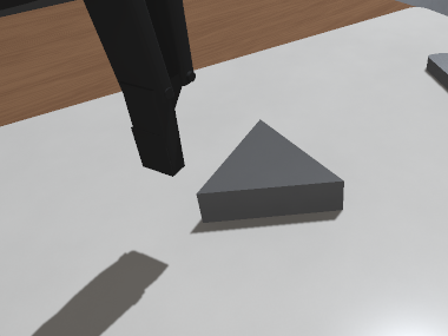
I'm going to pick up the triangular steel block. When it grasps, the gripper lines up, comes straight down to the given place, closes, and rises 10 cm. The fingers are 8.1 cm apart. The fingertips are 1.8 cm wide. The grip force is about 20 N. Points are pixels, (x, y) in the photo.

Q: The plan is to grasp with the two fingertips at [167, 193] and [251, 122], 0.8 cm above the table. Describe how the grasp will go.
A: The fingers miss it, and close on air.
